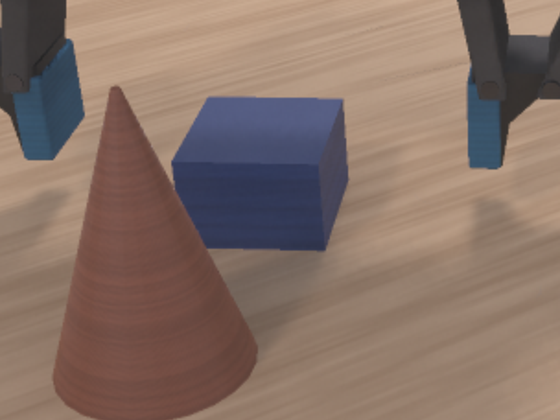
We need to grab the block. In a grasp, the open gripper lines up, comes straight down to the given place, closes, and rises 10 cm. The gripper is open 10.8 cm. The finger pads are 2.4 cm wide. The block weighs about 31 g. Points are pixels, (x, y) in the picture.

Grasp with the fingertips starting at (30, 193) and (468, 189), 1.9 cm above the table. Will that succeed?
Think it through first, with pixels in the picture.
Way in: clear.
The fingers overlap it by 0.6 cm from their tips.
Width at the pads: 3.6 cm
Once gripped, the pads press on it head-on.
Weight: about 31 g
Center of mass: (264, 171), 1.6 cm horizontally from the middle of where it's gripped
The pads can hold that.
Answer: Yes.
